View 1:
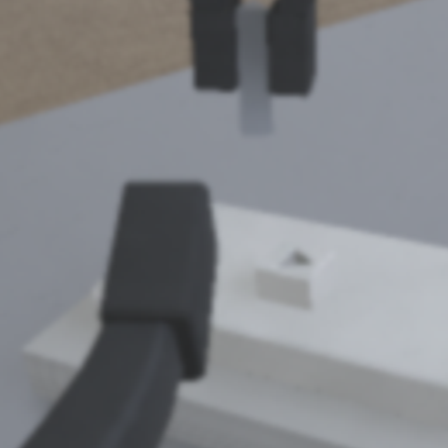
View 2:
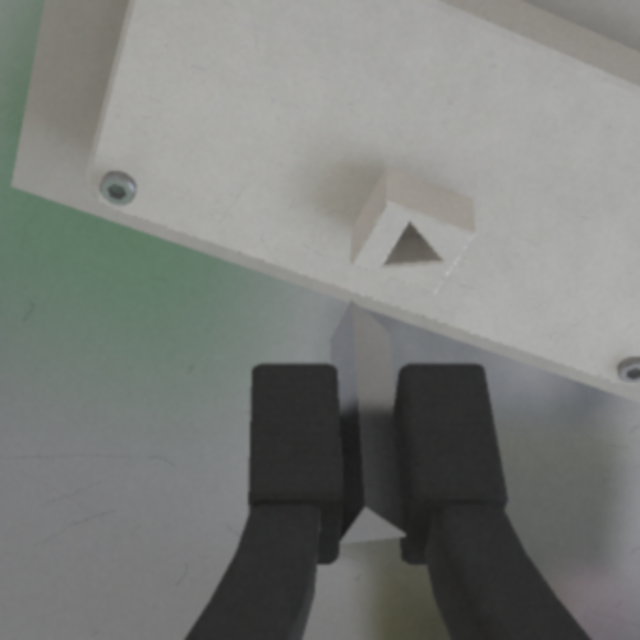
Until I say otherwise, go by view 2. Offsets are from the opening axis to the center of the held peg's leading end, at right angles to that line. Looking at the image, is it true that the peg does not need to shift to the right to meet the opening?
No
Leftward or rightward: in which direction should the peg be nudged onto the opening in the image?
Rightward
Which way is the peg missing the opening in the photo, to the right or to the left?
It's missing it to the left.
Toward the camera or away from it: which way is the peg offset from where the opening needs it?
Toward
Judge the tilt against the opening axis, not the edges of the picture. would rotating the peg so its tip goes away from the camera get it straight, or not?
yes
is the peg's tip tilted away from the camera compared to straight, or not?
no
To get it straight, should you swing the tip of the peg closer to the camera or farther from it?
farther
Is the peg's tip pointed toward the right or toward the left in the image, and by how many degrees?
Toward the left, 5°
